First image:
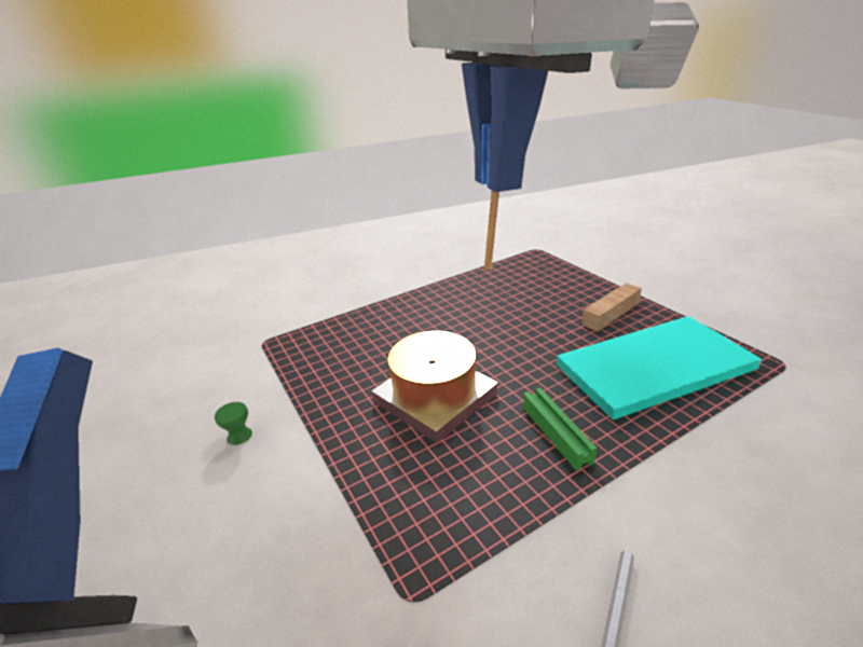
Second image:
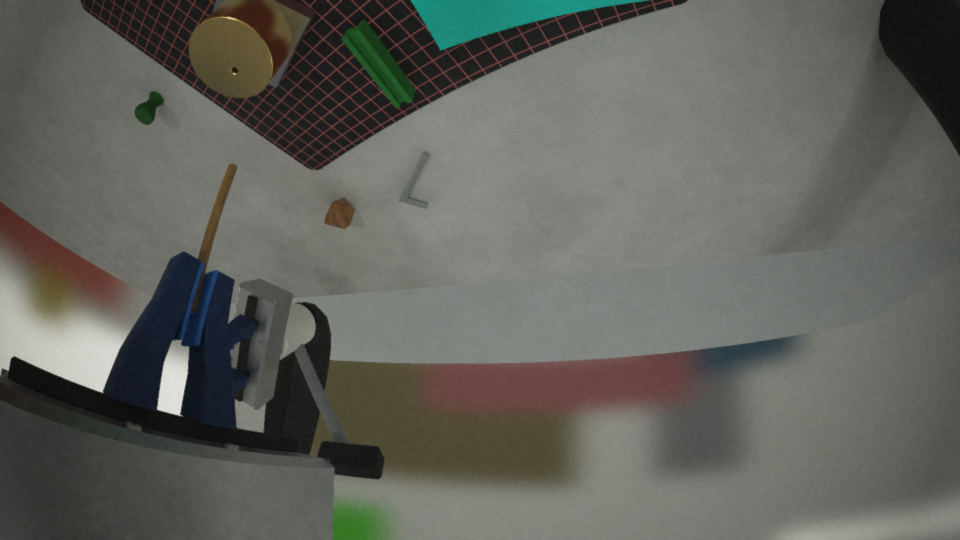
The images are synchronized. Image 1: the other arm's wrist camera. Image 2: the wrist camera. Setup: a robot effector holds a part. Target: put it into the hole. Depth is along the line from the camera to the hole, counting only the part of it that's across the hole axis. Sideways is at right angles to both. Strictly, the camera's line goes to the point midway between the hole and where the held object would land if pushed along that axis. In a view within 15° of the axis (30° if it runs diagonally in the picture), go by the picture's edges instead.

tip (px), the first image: (487, 269)
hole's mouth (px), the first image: (432, 362)
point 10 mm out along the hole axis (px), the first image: (430, 348)
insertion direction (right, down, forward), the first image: [0.07, 0.85, 0.53]
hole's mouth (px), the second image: (234, 70)
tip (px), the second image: (233, 165)
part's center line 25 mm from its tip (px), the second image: (215, 217)
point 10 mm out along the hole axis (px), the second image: (225, 81)
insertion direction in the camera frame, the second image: [0.05, -0.90, 0.43]
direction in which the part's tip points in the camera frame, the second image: [-0.04, -0.92, 0.40]
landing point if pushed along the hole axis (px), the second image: (290, 71)
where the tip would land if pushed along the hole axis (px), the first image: (488, 367)
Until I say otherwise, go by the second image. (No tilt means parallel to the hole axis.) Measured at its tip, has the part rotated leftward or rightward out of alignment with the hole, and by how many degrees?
Leftward, 5°
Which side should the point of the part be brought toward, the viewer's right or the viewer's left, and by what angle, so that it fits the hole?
The viewer's right, 5°
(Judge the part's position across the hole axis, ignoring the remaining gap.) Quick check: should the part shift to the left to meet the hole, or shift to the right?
It should shift to the left.
